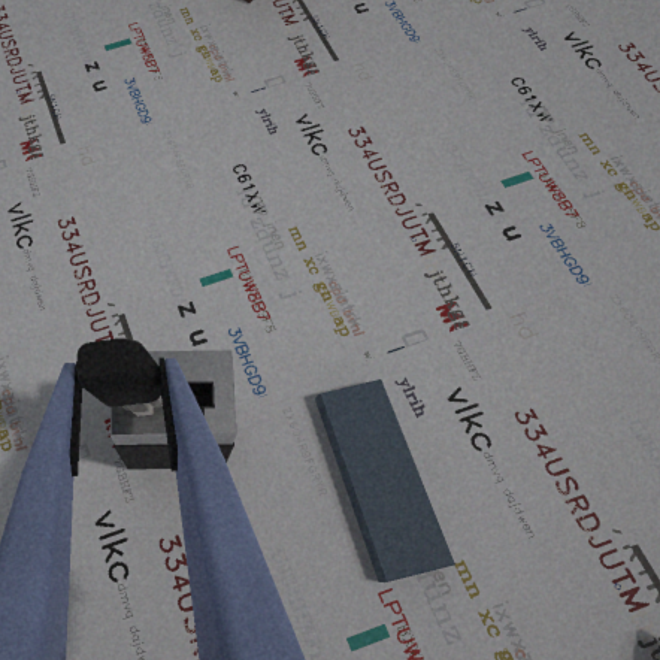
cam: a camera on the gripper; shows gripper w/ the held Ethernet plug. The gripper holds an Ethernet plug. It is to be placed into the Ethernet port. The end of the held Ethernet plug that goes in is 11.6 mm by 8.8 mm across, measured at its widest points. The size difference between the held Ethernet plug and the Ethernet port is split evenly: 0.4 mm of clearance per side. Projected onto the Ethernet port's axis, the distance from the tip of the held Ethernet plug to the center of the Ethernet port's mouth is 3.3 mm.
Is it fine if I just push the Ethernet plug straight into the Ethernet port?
Not yet. Tilt the Ethernet plug's rear end 11° right, pivoting on its tip. Roll it 3° clockwise, as seen from its rear end. Shift the Ethernet plug 15 mm right and 2 mm toward the top of the picture. Then slide it straight in.
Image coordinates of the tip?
(144, 398)
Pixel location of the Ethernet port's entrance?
(192, 395)
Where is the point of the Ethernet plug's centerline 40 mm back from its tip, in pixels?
(104, 357)
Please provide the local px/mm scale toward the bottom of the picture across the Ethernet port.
3.1
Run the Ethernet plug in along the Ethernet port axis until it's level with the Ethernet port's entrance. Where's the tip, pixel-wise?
(145, 400)
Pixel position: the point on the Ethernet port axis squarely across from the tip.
(192, 392)
